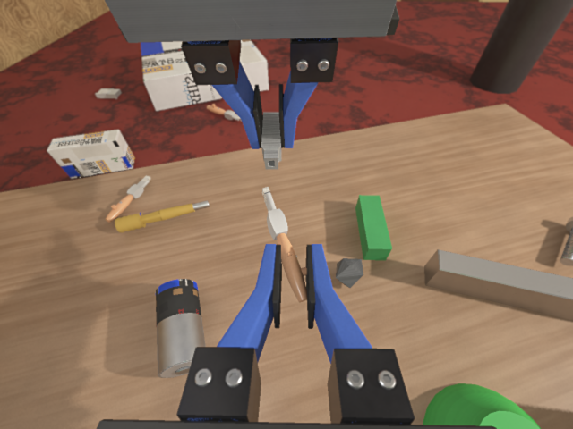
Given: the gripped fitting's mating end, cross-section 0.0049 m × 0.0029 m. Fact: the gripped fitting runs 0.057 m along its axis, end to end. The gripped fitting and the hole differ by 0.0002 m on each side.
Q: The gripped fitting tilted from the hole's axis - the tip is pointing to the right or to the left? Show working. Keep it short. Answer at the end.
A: Tip at (265, 189)
50 mm back along its center line: (297, 284)
If it were straight, that would be at (260, 290)
The difference has a component of 37.3 px to the right
At about 2.38 px/mm, that's 37.3 / 2.38 = 15.7 mm
Its back end leans asin(15.7 / 50) = 18° that way, so its tip points to the left
Answer: Left
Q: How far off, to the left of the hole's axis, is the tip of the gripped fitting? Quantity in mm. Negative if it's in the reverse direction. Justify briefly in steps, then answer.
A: Tip at (265, 189), hole at (271, 163)
Gap along the axis ≈ 17.8 mm
Pushed straight in, it lands at (266, 162)
Its miss has a component of 5.2 px to the left
Scale that way ≈ 1.86 px/mm
Offset = 5.2 / 1.86 = 2.8 mm
Answer: 2.8
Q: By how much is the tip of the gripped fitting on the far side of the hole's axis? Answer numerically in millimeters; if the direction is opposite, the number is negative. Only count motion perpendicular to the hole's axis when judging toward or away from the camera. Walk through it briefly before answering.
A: Tip at (265, 189), hole at (271, 163)
Gap along the axis ≈ 17.8 mm
Pushed straight in, it lands at (266, 162)
Its miss has a component of 1.6 px nearer to the camera
Scale that way ≈ 1.18 px/mm
Offset = 1.6 / 1.18 = 1.4 mm
Answer: -1.4
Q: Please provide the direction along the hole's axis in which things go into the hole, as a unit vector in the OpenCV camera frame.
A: [0.00, -0.88, 0.47]
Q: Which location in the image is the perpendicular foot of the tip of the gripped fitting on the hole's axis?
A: (270, 191)
